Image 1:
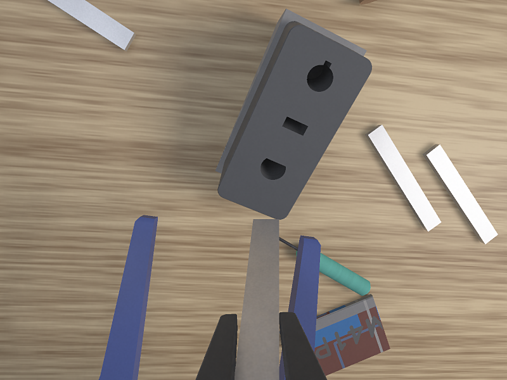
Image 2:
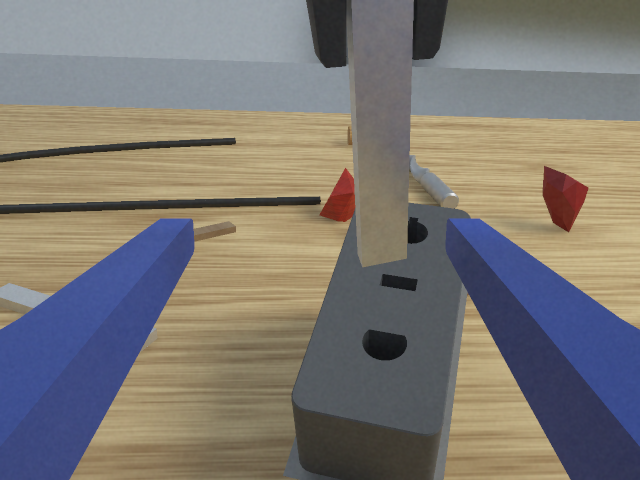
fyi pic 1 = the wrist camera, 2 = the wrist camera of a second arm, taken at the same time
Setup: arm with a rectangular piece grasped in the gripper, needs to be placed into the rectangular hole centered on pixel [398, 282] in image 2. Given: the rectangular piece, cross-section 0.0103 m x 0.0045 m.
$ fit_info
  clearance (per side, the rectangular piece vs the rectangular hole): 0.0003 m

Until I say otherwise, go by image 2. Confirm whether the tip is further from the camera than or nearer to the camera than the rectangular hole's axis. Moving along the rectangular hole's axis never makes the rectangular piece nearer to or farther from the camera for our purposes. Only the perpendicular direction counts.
nearer
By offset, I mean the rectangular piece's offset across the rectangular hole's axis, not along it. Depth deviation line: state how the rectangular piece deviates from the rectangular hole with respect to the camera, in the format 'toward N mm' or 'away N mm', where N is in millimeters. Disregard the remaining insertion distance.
toward 30.1 mm
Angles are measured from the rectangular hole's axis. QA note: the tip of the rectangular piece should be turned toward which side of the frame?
Left
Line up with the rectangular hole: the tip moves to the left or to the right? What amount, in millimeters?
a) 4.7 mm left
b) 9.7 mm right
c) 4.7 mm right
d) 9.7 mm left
c
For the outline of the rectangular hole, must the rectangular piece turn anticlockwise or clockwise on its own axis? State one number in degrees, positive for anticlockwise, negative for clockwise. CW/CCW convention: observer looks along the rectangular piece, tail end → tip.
-26
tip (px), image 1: [266, 223]
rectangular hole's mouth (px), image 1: [295, 126]
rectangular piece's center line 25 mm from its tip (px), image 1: [263, 264]
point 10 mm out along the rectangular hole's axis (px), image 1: [296, 133]
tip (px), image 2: [382, 256]
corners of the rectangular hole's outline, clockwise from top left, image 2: [382, 273], [417, 279], [415, 291], [379, 285]
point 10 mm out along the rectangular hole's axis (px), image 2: [400, 258]
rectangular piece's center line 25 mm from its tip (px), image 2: [381, 167]
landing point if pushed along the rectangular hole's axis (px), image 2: [378, 362]
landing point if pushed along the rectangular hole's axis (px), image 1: [266, 179]
